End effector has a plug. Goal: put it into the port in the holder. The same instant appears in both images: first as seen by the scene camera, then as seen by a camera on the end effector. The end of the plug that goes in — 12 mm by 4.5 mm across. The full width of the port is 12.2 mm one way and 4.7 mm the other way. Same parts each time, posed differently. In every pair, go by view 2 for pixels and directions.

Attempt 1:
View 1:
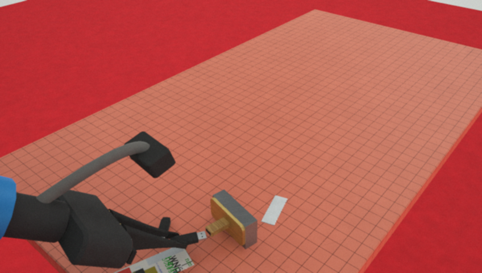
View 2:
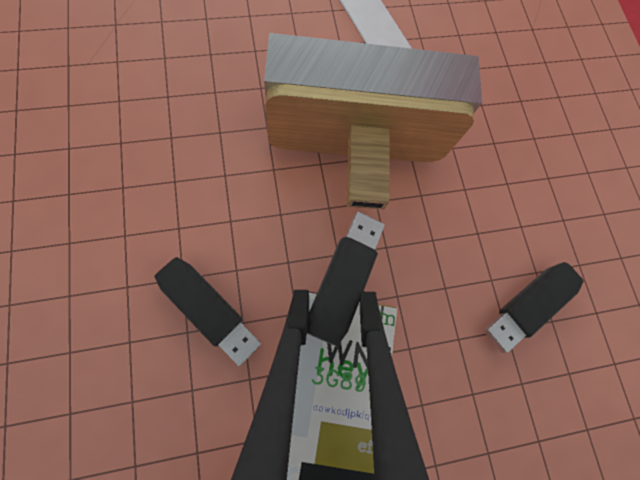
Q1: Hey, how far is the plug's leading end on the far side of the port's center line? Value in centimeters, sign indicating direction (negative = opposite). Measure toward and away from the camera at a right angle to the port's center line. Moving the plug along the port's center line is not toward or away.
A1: 0.22
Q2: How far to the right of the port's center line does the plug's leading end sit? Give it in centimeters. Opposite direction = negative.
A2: 0.09
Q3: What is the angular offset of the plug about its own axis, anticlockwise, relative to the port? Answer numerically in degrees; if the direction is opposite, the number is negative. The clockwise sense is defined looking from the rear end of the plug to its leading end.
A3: -8.0
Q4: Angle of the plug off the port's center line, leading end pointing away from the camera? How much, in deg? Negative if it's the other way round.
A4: 4.8
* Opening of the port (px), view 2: (367, 204)
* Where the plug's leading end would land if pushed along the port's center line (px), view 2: (369, 206)
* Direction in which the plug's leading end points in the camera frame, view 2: [0.39, -0.88, 0.29]

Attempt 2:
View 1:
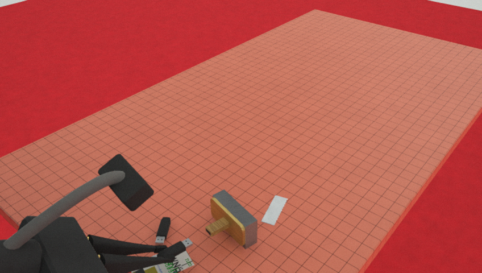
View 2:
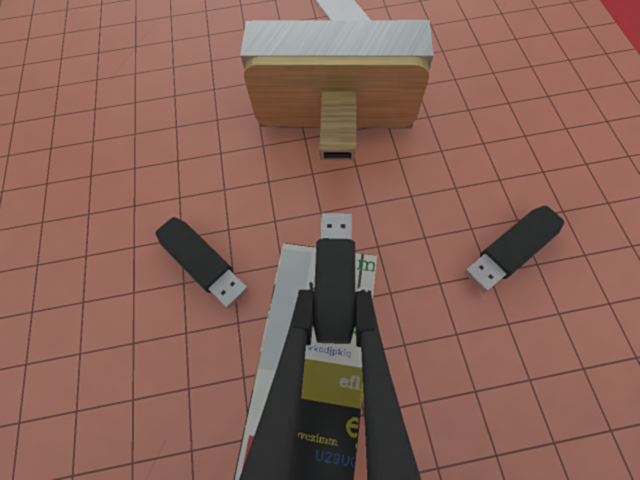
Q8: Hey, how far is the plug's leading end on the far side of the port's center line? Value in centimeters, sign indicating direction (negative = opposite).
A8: 0.00
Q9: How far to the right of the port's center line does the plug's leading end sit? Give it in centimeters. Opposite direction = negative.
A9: 0.00
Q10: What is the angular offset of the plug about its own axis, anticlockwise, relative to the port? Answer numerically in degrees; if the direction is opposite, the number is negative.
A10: 0.0
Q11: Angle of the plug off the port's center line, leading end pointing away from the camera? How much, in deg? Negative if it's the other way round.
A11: 0.0
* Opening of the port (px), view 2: (337, 155)
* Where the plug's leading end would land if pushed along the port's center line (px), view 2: (337, 155)
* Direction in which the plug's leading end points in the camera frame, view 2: [0.04, -0.92, 0.39]

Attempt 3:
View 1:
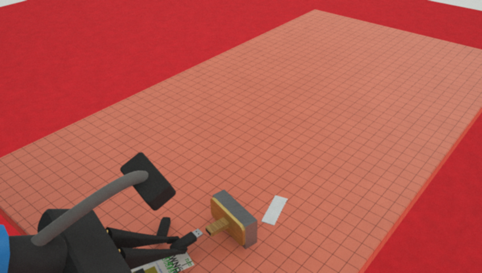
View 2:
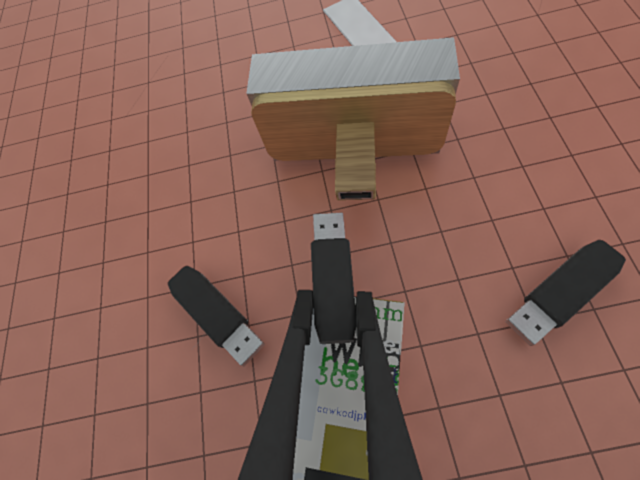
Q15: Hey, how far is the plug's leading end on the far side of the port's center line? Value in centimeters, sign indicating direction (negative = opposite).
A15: 0.61
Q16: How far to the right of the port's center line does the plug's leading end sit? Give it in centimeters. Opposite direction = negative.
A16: -1.08
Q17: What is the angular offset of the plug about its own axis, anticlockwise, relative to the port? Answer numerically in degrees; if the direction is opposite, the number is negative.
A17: -5.5
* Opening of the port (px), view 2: (355, 195)
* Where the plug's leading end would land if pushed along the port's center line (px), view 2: (328, 202)
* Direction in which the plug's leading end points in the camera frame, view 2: [-0.05, -0.92, 0.39]

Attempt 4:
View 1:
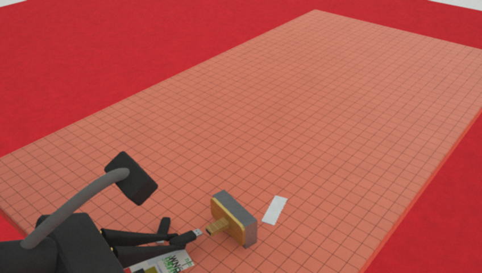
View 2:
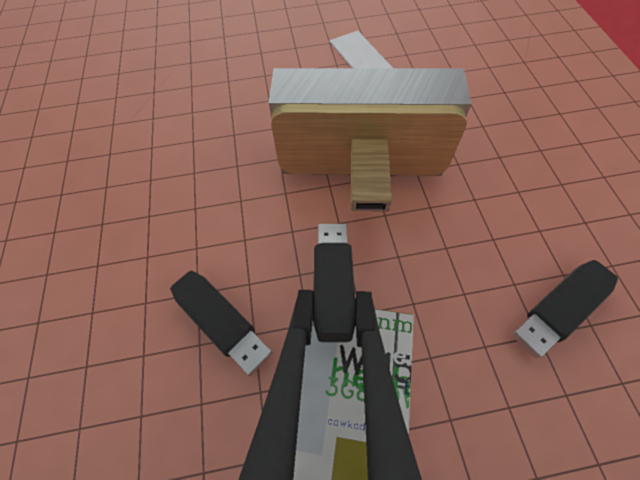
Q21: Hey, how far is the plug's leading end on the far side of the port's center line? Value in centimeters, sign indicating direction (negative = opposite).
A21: 0.98
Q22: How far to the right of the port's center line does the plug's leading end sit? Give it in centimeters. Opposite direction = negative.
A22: -1.59
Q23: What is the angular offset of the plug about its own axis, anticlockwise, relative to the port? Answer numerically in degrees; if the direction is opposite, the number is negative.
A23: 0.0
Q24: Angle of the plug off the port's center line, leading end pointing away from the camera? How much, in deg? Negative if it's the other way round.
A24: 9.8
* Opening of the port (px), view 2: (370, 206)
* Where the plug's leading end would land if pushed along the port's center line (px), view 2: (332, 219)
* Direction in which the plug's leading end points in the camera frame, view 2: [0.00, -0.78, 0.62]
